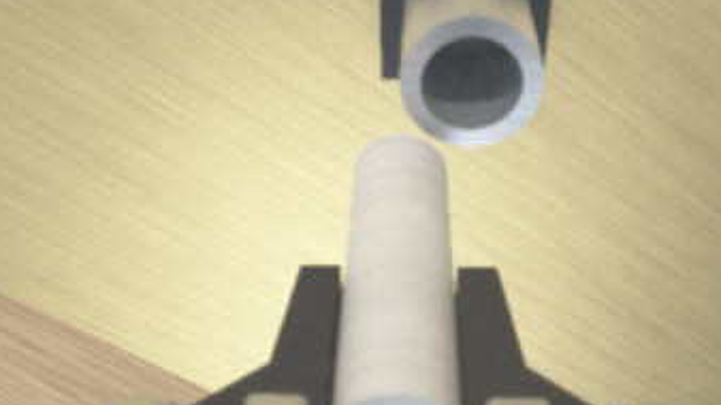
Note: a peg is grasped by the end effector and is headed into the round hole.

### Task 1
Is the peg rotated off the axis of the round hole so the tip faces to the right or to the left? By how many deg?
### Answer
Left, 1 degree
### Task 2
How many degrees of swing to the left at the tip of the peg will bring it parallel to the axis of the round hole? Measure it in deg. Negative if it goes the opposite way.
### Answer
-1
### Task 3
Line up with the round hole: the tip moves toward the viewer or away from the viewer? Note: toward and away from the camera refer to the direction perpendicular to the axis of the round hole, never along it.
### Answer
Toward
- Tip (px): [400, 173]
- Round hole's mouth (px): [471, 84]
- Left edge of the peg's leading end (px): [353, 174]
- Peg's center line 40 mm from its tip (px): [397, 343]
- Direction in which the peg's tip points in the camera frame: [0.01, -0.62, 0.78]
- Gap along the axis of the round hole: 0.003 m
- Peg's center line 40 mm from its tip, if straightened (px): [391, 341]
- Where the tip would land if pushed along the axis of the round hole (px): [400, 165]
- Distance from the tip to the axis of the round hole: 0.019 m
